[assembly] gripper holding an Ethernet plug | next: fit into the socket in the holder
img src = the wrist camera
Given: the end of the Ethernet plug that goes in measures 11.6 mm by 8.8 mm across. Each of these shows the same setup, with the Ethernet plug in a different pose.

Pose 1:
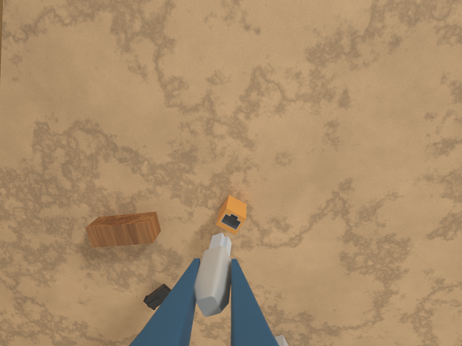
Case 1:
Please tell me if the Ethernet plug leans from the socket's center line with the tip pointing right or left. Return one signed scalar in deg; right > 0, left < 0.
0
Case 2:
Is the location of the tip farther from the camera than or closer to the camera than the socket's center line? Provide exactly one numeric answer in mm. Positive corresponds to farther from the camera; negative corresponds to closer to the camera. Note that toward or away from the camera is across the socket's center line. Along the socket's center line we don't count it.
-1.7
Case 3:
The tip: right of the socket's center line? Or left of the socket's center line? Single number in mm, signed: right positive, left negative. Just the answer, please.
-3.9
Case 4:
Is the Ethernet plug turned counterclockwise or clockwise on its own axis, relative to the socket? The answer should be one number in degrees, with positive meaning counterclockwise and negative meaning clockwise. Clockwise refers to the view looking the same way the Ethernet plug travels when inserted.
-38
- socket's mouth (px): [230, 221]
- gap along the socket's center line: 28.1 mm

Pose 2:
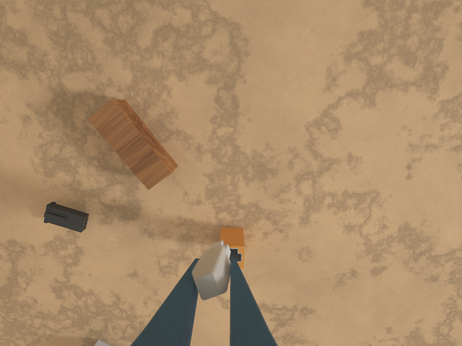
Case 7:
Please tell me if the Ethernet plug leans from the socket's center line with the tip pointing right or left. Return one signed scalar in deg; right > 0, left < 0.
5
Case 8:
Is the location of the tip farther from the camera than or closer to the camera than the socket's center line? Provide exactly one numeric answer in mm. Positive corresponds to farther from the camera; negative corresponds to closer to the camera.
-6.0
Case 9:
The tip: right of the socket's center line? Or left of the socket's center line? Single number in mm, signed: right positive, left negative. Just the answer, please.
-6.9
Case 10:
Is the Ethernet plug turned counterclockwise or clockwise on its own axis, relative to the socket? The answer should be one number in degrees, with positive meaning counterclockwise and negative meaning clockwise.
23
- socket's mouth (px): [231, 257]
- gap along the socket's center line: 2.7 mm

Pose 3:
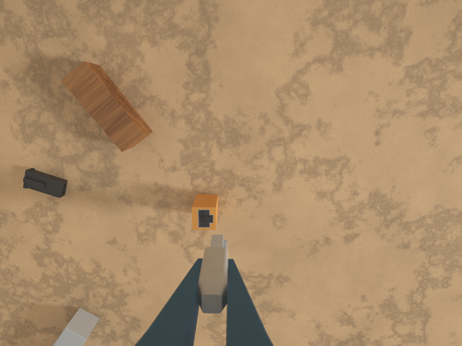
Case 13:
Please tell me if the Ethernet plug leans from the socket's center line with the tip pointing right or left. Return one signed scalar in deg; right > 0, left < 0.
0
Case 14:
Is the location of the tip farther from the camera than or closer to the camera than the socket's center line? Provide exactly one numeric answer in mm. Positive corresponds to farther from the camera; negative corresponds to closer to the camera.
7.7
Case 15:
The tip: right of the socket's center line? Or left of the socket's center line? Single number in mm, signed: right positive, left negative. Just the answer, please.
10.8
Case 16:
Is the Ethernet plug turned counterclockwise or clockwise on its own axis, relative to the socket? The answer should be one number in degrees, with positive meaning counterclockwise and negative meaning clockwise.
0
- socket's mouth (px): [203, 218]
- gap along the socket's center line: 13.1 mm

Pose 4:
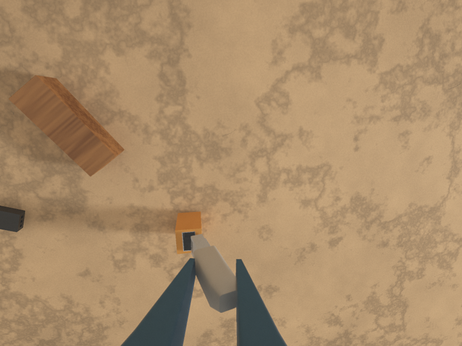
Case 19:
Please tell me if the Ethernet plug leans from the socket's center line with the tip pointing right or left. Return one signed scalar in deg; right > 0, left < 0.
-17
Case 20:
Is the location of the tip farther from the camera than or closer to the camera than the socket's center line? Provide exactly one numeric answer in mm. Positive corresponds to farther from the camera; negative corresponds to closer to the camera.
0.4
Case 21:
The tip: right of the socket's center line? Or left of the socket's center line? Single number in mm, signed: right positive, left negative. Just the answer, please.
4.3
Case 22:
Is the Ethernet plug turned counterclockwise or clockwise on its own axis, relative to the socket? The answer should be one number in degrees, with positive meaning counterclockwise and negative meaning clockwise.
-2
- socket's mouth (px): [189, 241]
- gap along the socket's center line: 1.7 mm

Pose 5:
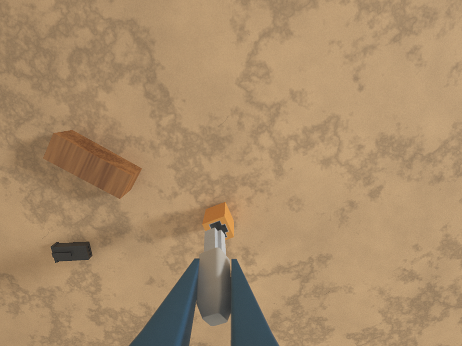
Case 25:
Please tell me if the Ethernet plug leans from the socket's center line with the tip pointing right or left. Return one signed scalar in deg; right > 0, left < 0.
-6
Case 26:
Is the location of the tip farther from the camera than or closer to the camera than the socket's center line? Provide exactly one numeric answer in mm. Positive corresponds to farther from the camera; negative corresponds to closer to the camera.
-3.5
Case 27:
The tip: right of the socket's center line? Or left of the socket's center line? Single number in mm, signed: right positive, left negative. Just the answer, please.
-1.9
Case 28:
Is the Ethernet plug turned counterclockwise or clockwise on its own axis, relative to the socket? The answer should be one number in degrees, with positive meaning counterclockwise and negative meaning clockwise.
4
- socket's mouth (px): [218, 230]
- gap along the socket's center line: 11.8 mm

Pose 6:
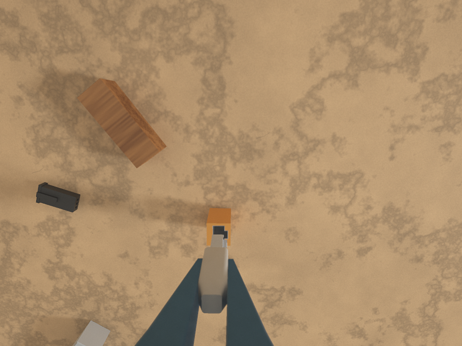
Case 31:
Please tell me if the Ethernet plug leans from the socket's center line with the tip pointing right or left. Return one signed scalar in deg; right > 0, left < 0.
0
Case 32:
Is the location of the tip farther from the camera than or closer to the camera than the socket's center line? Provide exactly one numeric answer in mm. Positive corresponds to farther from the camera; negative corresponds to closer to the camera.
0.0
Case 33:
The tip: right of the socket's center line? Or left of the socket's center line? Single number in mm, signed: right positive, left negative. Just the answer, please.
0.0
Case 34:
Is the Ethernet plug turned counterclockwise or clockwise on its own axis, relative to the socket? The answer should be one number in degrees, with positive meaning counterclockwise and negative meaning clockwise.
0
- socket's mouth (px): [218, 234]
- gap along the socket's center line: 9.8 mm

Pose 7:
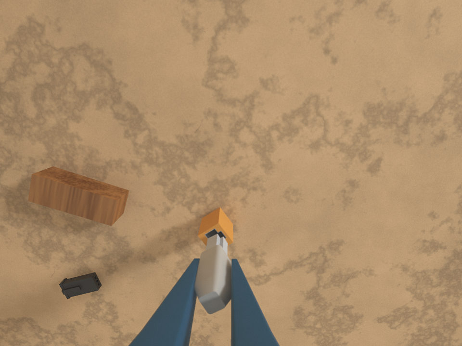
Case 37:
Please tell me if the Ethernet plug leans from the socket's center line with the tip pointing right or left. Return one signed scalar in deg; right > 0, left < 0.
0
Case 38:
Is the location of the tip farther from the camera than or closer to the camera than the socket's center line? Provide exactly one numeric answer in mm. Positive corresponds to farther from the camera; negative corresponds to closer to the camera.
1.0
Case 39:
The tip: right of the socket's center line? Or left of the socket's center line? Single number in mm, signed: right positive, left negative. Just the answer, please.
1.3
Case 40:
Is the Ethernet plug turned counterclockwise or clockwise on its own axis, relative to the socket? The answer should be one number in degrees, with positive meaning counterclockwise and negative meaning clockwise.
-5
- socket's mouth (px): [215, 239]
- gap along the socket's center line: 3.1 mm

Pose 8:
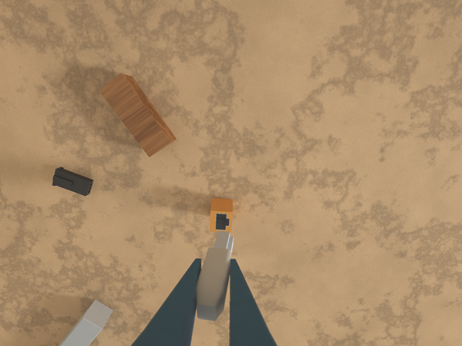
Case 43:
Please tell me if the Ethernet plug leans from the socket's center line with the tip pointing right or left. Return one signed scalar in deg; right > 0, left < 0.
7
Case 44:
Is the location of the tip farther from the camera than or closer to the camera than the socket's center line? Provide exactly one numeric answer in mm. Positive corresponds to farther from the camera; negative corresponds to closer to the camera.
-2.3
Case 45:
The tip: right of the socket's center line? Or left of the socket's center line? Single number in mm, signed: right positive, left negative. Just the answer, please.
2.9
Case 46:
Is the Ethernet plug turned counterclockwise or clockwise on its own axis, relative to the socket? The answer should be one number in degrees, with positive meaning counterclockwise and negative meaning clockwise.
3
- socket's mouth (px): [221, 221]
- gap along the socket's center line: 25.9 mm
